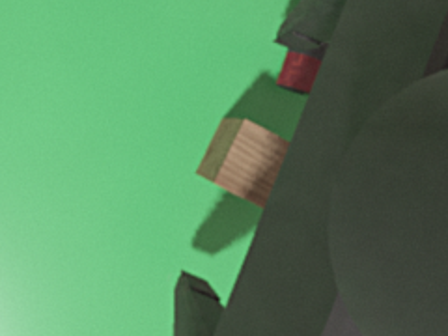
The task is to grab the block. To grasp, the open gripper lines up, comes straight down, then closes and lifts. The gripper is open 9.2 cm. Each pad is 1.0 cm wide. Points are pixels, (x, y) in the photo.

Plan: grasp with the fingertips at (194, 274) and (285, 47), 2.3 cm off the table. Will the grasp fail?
No.
